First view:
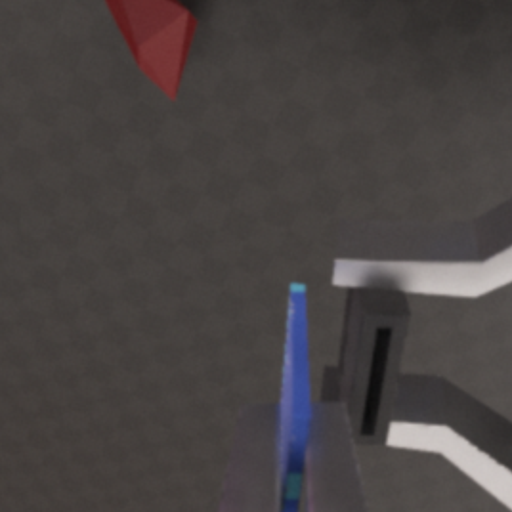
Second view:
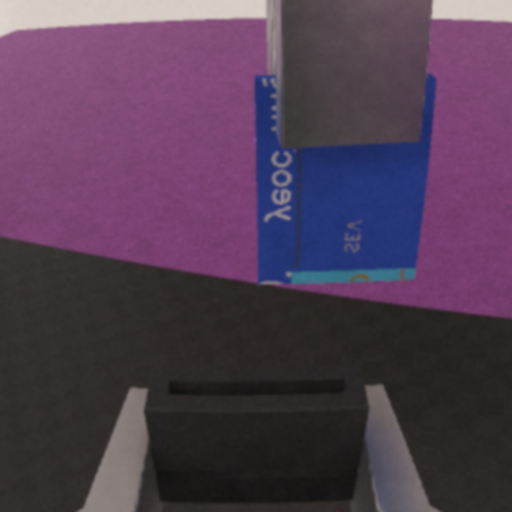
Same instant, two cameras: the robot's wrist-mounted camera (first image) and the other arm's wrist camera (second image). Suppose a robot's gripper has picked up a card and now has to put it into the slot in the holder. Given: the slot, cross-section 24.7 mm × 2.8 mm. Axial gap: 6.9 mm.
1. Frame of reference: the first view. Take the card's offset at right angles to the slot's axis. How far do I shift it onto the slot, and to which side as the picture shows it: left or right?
13.5 mm to the right

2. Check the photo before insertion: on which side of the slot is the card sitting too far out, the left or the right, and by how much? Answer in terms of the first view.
The left, 13.5 mm

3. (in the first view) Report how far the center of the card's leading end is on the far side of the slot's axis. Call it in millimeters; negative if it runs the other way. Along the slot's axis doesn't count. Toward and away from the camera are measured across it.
-15.0

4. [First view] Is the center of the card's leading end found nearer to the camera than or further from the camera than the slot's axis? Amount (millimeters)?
nearer, 15.0 mm

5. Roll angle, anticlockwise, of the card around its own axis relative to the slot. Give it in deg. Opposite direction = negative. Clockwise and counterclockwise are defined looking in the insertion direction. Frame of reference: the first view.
0

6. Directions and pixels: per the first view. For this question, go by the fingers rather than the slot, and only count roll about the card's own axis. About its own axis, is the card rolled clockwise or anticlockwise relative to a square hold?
clockwise
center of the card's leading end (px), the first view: (292, 347)
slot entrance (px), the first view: (375, 384)
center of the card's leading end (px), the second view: (336, 279)
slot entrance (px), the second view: (256, 388)
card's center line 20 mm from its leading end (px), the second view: (343, 159)
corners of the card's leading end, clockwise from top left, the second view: (257, 277), (411, 272), (414, 280), (257, 285)
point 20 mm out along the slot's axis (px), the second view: (255, 269)
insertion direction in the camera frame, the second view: [0.05, 0.90, 0.44]
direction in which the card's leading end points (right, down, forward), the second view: [0.05, 0.90, 0.44]
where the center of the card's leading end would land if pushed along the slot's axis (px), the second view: (333, 315)
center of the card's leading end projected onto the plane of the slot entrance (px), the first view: (291, 324)

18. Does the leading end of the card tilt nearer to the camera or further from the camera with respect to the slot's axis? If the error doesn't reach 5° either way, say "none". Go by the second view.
none
